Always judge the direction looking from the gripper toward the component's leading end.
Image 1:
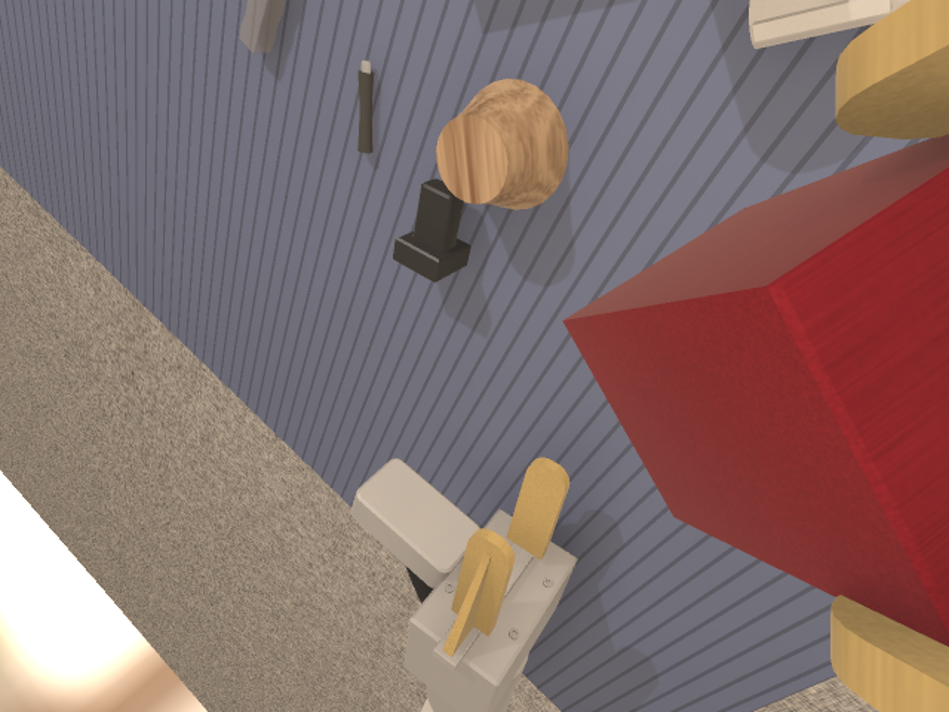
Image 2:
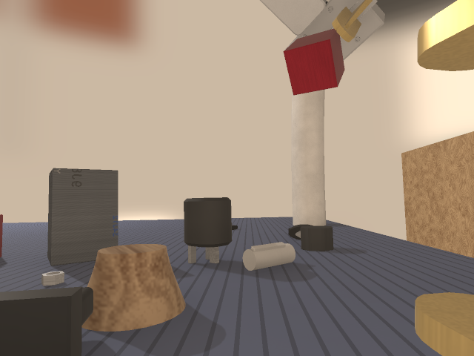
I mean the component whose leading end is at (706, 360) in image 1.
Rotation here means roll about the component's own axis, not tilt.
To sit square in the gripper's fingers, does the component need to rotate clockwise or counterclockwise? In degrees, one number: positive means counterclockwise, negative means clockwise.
-31.6
